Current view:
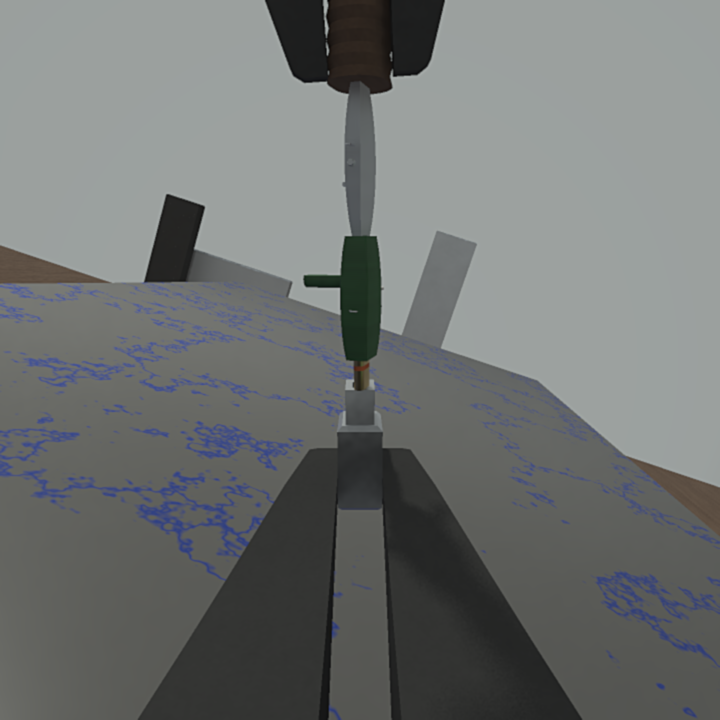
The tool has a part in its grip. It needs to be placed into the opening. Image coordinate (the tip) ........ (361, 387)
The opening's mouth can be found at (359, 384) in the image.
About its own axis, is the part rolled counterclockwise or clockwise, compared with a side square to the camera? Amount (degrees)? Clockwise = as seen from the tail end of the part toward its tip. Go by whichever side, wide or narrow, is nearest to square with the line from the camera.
clockwise, 18°
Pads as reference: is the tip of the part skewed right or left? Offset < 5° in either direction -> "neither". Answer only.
neither
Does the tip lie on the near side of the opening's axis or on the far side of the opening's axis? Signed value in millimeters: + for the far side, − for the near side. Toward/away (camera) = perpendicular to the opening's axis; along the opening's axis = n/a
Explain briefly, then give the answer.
Tip at (361, 387), opening at (359, 384)
Gap along the axis ≈ 0.2 mm
Pushed straight in, it lands at (361, 388)
Its miss has a component of 3.8 px to the near side
Scale that way ≈ 1.23 px/mm
Offset = 3.8 / 1.23 = 3.1 mm
Answer: -3.1
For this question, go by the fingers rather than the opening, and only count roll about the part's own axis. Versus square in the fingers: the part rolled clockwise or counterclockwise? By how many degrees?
clockwise, 18°
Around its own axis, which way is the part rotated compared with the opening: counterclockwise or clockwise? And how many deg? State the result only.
clockwise, 19°
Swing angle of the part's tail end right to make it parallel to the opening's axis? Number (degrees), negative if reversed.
0
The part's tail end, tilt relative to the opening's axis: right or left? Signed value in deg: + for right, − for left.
0
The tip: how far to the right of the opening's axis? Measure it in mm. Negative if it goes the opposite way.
0.4
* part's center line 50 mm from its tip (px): (360, 107)
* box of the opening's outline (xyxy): [352, 381, 367, 388]
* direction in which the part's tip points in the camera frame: [0.01, 0.98, 0.20]
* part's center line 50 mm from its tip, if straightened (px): (362, 107)
